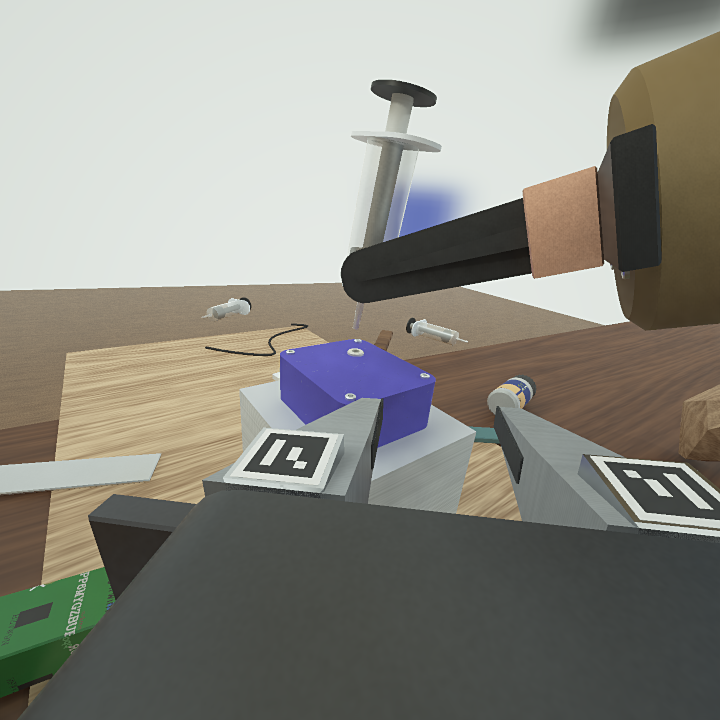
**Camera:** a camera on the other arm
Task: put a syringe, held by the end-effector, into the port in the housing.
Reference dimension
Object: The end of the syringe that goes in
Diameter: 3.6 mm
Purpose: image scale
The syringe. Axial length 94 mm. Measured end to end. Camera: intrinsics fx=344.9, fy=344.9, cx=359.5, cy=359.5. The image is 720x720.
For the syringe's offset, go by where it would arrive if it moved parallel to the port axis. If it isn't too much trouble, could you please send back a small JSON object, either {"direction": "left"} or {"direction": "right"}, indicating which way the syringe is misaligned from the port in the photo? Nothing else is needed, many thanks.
{"direction": "left"}
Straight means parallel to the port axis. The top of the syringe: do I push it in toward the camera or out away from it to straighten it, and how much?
Out away from the camera, 4 degrees
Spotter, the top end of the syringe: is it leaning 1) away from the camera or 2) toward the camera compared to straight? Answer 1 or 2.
2
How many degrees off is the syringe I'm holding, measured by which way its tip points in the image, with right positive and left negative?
-7°
